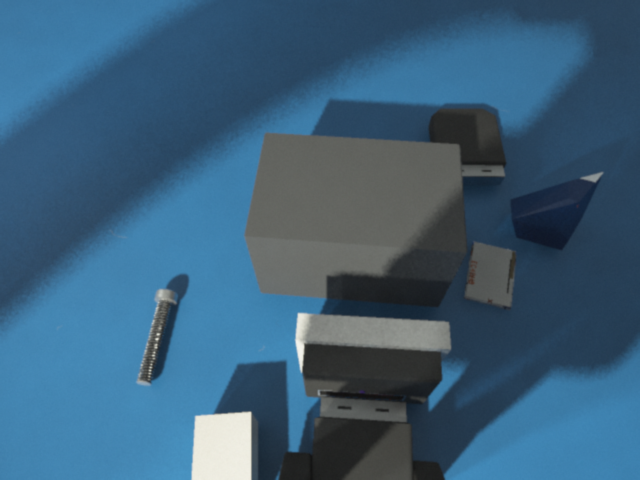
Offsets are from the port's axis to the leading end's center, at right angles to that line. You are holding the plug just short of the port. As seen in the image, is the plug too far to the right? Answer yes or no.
Yes
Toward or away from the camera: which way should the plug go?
Away from the camera
